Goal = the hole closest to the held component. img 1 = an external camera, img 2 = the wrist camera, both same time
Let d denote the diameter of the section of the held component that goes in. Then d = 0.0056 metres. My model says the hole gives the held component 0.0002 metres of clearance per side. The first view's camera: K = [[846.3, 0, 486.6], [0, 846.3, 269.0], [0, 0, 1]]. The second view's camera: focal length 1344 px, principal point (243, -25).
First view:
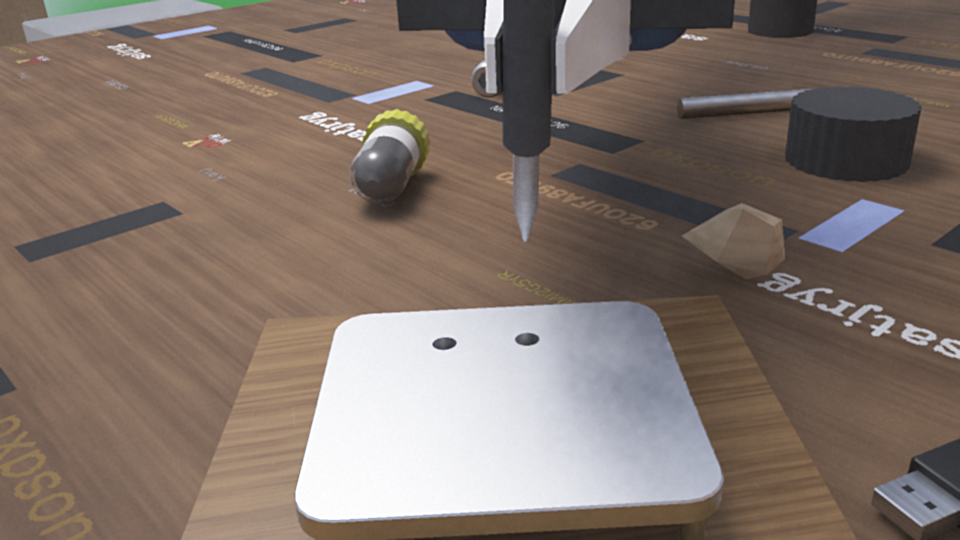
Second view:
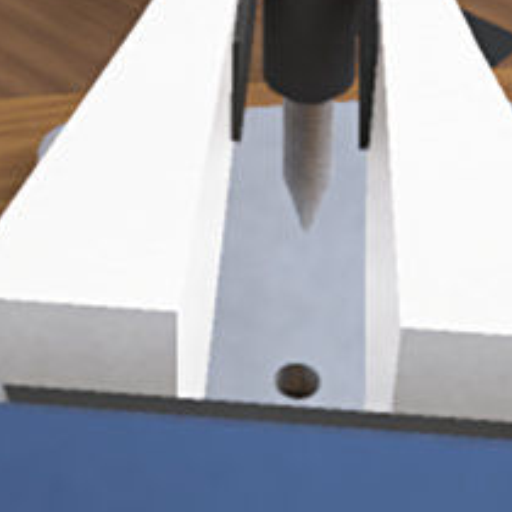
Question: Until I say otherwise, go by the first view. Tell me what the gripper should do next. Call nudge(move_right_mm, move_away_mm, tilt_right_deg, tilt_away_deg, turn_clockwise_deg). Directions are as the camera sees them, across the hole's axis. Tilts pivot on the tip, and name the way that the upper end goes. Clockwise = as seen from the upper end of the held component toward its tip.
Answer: nudge(-0.1, 0.0, -2, 0, 0)
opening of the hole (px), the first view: (527, 339)
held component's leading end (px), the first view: (525, 240)
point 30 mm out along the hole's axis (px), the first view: (524, 223)
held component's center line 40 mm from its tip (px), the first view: (527, 61)
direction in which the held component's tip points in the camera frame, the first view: [0.01, 0.89, 0.46]
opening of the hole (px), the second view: (297, 381)
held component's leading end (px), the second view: (306, 230)
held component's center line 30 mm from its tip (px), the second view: (310, 17)
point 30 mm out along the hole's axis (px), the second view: (309, 203)
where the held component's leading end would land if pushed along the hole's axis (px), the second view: (296, 380)
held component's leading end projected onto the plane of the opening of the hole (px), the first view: (527, 339)
